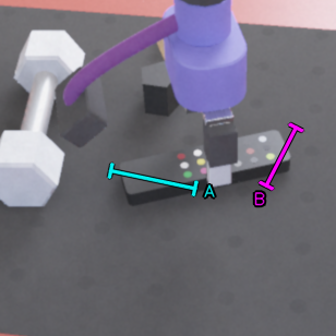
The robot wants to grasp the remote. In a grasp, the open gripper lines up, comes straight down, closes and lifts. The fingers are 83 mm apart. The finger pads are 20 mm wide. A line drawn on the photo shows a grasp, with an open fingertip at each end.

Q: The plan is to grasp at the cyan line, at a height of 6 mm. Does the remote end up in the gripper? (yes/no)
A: no
